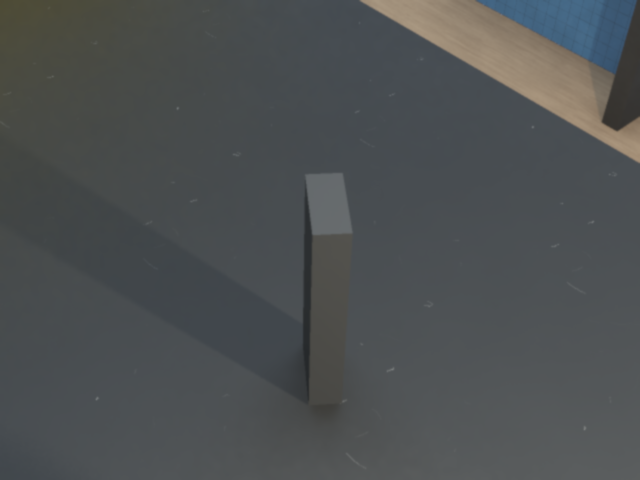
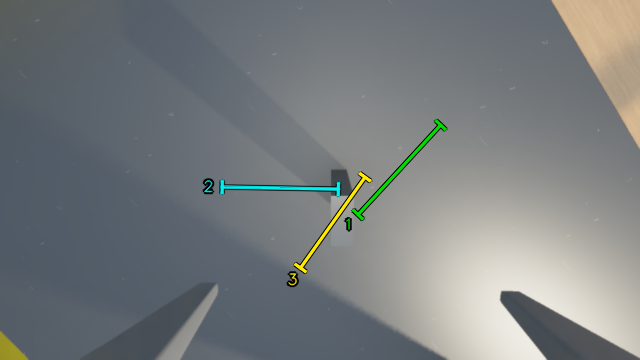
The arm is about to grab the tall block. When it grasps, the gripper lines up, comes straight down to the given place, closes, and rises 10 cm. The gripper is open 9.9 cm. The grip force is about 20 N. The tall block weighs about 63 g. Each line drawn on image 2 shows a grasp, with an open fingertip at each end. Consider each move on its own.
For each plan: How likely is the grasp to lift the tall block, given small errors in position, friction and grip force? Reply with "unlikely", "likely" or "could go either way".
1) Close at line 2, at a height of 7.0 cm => unlikely
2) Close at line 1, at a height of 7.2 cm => unlikely
